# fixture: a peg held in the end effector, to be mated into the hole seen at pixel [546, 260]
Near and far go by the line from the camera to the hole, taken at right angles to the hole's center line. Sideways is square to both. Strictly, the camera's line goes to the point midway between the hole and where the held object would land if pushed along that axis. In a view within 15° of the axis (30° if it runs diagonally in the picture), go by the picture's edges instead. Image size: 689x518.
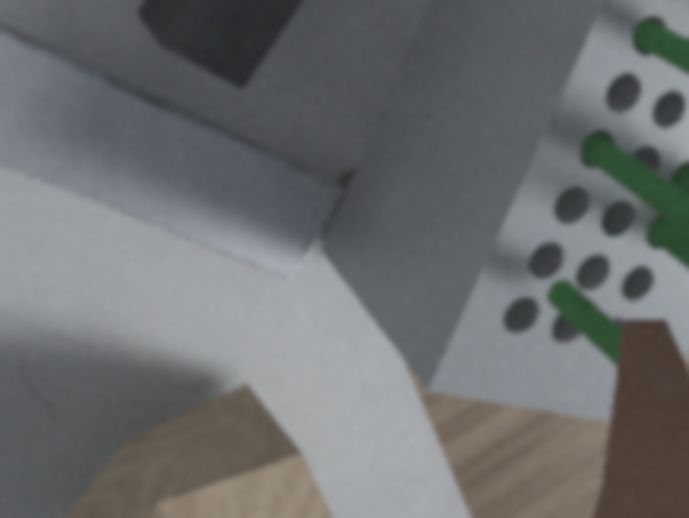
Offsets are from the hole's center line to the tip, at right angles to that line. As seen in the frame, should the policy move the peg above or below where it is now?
Above
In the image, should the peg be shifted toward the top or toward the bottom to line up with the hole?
Toward the top
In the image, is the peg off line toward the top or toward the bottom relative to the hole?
Toward the bottom
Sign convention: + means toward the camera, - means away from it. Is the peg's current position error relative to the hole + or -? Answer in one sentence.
The error is -.
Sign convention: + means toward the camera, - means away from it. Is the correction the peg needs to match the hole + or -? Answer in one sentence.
The correction is +.
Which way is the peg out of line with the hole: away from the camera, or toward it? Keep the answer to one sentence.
It is out of line away from the camera.
